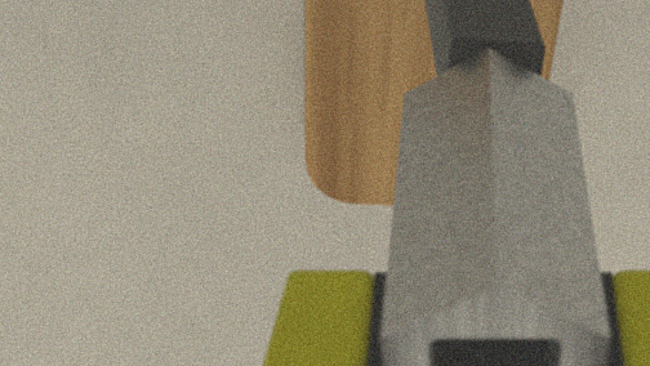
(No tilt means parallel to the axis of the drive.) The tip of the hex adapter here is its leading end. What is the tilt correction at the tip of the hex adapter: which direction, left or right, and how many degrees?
Left, 5°

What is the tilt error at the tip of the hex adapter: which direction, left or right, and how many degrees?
Right, 5°

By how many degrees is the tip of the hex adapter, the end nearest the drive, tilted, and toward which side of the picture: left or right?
5° to the right

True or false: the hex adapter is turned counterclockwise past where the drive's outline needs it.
True

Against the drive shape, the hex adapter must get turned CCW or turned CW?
CW

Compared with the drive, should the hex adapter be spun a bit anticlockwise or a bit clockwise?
clockwise

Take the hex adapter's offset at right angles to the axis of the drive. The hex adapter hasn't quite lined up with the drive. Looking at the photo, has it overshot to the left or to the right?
It has overshot to the left.

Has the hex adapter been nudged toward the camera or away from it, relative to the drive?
Away from it

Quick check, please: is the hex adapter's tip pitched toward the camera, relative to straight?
No

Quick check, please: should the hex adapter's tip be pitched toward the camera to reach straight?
Yes

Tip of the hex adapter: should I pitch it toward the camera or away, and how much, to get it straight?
Toward, 2°
